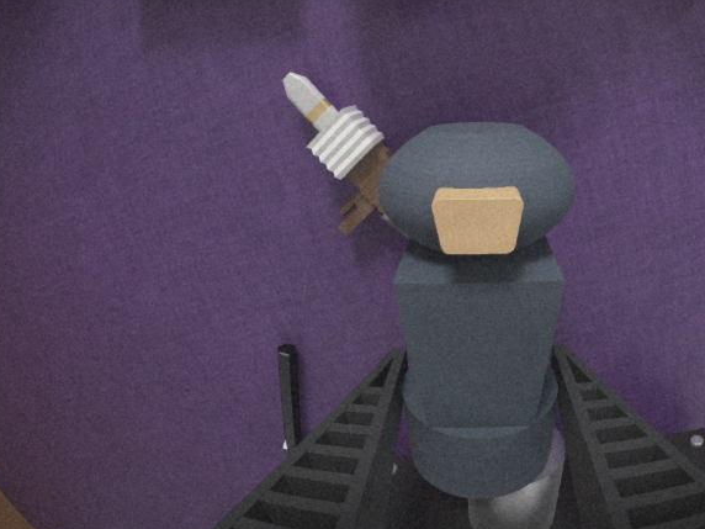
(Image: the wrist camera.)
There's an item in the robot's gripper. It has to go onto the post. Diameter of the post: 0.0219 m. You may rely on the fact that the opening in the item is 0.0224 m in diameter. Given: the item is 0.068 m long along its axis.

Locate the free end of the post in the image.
[515, 446]

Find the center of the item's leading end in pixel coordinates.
[480, 445]

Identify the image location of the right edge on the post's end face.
[565, 445]

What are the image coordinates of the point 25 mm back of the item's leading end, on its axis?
[479, 359]

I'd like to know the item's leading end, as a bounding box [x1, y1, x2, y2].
[411, 401, 550, 499]

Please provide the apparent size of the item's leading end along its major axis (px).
139

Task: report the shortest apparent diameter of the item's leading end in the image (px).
97

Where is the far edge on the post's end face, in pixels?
[514, 413]

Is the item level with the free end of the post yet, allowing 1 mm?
yes

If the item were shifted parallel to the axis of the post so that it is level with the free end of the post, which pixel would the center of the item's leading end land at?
[480, 447]

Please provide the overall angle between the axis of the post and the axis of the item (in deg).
0
